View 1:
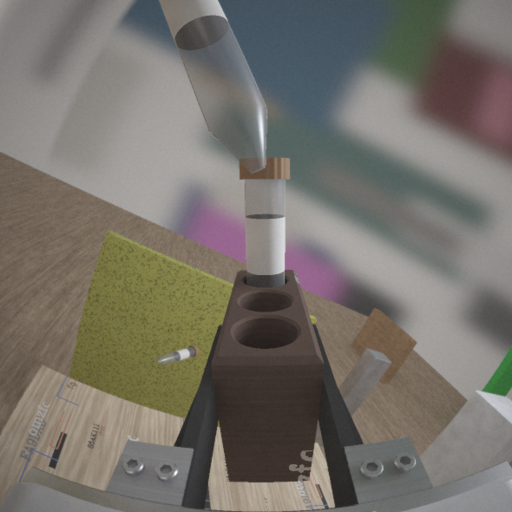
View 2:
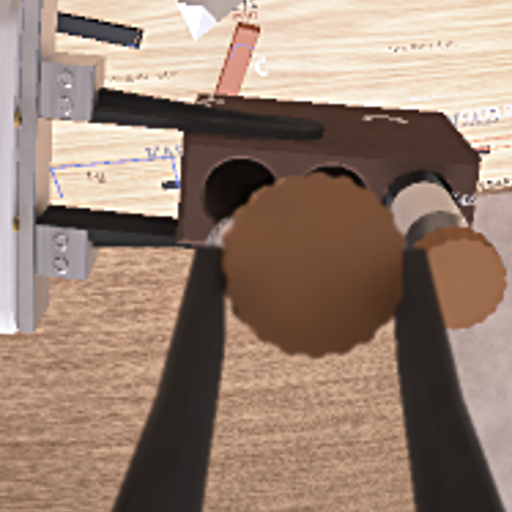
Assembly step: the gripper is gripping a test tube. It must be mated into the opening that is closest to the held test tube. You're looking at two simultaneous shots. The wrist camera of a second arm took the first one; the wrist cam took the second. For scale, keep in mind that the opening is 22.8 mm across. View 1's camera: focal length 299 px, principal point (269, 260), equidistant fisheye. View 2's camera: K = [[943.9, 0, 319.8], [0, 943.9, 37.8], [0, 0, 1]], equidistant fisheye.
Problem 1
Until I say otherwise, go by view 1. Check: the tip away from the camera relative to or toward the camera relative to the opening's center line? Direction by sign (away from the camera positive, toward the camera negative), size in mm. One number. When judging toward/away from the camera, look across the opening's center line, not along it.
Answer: 0.7
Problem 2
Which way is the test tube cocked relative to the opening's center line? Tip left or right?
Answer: right
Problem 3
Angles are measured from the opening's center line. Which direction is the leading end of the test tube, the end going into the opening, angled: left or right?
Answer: right
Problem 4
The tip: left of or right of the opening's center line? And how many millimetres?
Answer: 1.8 mm left
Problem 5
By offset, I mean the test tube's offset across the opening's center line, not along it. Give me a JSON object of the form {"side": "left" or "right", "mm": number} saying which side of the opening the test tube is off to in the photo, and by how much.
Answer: {"side": "left", "mm": 1.8}
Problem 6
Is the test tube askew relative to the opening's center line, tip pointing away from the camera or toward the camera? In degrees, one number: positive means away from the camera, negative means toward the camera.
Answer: -6
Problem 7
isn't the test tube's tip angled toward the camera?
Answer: yes
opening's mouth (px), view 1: (265, 329)
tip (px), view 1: (258, 170)
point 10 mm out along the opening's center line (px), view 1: (265, 303)
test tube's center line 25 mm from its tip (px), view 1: (230, 100)
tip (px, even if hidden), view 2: (239, 255)
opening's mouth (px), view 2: (241, 195)
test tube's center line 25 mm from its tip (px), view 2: (249, 256)
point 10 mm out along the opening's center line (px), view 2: (240, 206)
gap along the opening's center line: 53.7 mm
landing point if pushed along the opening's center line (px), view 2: (244, 190)
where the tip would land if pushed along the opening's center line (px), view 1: (260, 329)
